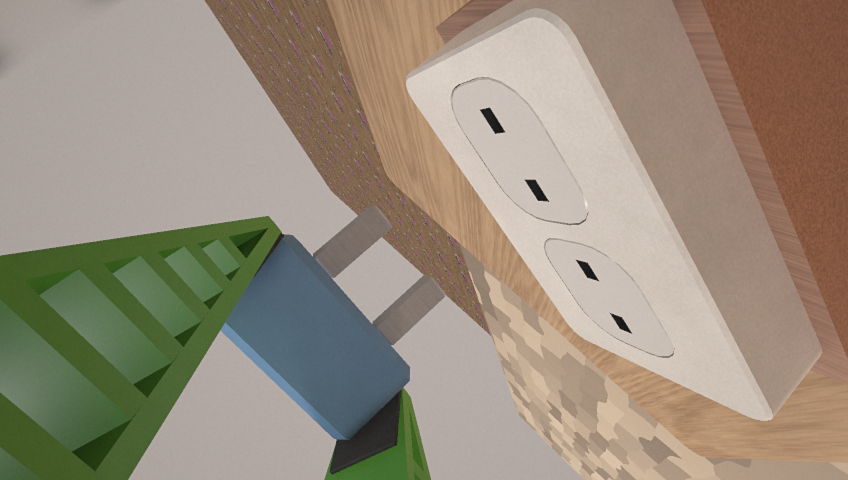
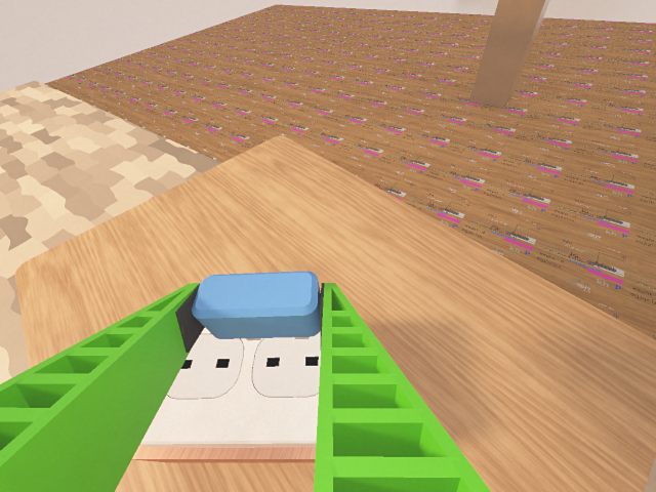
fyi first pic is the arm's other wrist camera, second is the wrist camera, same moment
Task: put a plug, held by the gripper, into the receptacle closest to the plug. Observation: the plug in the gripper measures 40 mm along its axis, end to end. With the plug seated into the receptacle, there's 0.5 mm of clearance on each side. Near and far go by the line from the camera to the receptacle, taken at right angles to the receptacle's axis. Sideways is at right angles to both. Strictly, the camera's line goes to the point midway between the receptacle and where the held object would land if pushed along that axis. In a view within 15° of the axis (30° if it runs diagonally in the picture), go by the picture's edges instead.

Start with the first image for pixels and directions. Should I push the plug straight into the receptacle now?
Yes. It's lined up and straight, so push it straight in.
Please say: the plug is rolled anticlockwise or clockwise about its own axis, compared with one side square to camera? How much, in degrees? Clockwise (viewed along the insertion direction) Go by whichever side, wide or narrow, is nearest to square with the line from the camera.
clockwise, 21°
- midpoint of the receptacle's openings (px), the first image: (515,156)
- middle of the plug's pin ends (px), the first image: (410,250)
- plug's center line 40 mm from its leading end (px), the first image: (275,370)
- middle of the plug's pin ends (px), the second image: (278,336)
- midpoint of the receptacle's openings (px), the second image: (292,361)
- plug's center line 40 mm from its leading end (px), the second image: (254,291)
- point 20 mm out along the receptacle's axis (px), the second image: (285,348)
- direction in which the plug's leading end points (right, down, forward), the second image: [0.07, 0.64, 0.76]
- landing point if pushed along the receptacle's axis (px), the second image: (292,361)
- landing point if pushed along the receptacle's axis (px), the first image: (514,156)
